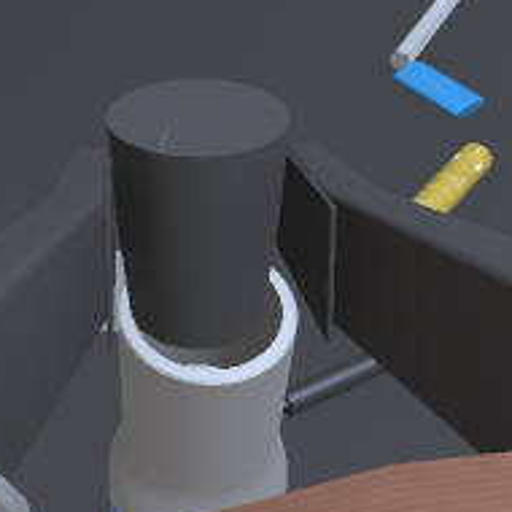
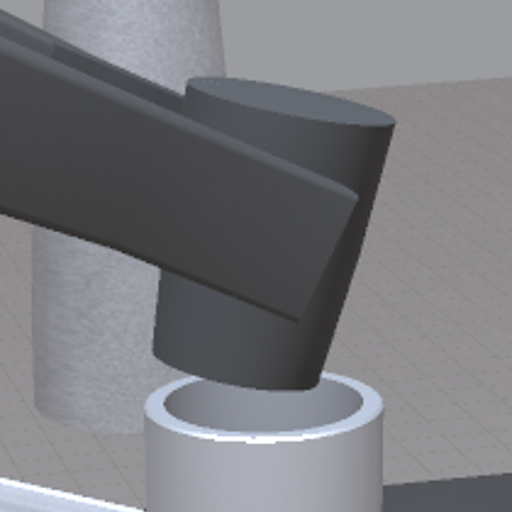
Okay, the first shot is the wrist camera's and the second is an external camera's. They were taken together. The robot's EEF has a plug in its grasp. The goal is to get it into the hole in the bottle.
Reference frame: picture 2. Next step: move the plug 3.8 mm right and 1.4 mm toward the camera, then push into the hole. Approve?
Not yet. Swing the plug's tail end 12° left and 4° toward the camera, pivoting on its leading end. Then make that move, and guide it straight in.
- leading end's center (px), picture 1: [196, 304]
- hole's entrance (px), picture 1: [207, 306]
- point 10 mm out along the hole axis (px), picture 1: [209, 270]
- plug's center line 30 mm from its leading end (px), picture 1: [197, 153]
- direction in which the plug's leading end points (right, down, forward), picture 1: [0.03, 0.88, 0.47]
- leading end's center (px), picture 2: [234, 366]
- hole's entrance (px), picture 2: [263, 401]
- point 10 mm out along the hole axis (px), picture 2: [263, 331]
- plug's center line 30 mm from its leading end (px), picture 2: [280, 151]
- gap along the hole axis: 4.7 mm
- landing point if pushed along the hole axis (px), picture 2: [235, 398]
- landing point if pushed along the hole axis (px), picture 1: [195, 321]
